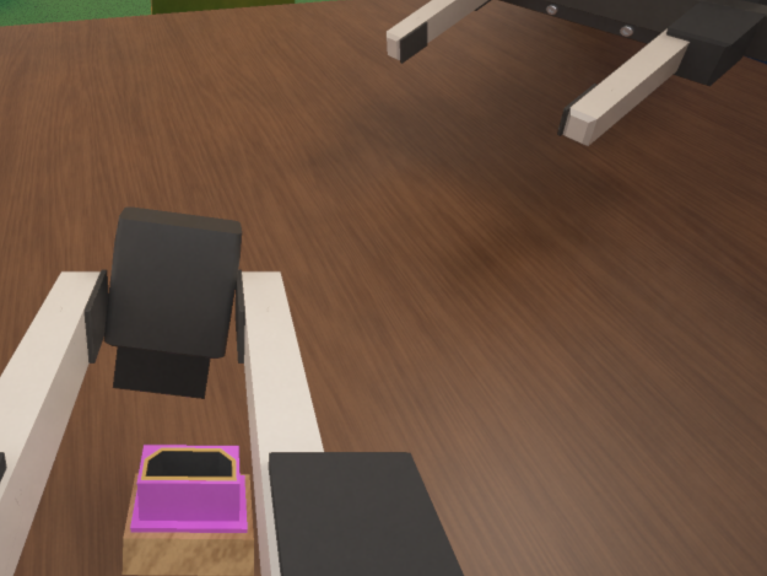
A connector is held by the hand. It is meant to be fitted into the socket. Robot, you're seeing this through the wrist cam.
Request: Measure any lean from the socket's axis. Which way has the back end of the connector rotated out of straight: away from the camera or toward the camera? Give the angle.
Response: Away from the camera, 5.2°

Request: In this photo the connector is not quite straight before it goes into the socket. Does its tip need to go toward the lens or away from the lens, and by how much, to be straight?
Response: Away from the lens, 5.2°

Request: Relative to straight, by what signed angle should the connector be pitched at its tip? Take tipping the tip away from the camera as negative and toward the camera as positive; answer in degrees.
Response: -5.2°

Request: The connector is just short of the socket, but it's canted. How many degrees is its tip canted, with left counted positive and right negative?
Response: +8.4°

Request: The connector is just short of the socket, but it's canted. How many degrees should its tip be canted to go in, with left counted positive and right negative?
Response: -8.4°

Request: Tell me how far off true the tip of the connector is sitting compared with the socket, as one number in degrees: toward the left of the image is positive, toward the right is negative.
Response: 8.4°

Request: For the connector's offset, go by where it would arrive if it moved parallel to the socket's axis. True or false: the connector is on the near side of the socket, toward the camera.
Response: True

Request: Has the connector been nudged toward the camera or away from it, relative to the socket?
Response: Toward it

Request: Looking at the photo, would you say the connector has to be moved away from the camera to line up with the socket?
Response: Yes

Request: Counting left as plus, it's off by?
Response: 7 mm

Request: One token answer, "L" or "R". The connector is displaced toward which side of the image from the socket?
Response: L
